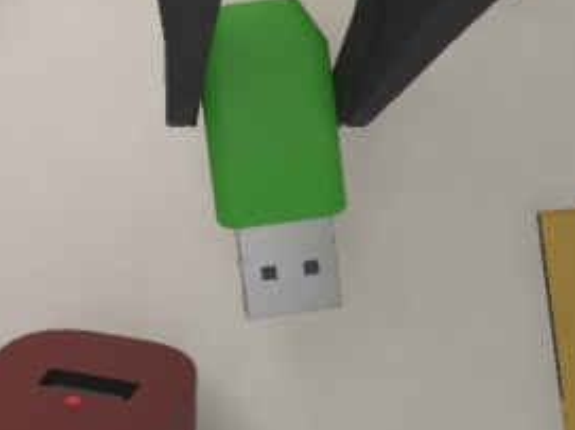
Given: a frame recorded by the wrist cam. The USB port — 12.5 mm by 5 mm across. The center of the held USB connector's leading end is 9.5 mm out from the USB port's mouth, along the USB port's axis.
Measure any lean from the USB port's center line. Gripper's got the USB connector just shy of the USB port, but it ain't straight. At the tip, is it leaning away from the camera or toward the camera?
Toward

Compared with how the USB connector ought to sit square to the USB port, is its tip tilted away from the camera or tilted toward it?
Toward it
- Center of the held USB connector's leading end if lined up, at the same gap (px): x=88, y=315
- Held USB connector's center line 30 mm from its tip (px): x=264, y=75
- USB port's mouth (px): x=89, y=384

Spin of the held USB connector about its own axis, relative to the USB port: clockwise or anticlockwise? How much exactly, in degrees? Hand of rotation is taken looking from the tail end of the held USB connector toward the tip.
Anticlockwise, 21.0°

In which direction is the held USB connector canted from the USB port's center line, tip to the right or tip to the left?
Right

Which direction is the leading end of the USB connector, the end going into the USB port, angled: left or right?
right

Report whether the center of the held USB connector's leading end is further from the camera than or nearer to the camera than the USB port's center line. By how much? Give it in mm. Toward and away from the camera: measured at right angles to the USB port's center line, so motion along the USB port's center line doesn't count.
Further, 4 mm

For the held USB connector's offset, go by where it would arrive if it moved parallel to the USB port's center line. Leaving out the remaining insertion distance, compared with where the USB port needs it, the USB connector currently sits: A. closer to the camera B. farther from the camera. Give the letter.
B
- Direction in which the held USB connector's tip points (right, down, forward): [0.14, 0.98, 0.13]
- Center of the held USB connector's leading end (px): x=293, y=309
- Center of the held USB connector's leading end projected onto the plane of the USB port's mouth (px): x=289, y=377
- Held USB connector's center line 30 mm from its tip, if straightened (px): x=304, y=79

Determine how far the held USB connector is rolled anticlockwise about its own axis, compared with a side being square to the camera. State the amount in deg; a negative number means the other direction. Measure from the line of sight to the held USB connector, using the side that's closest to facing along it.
6.2

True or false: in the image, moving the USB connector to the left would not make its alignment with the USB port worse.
True
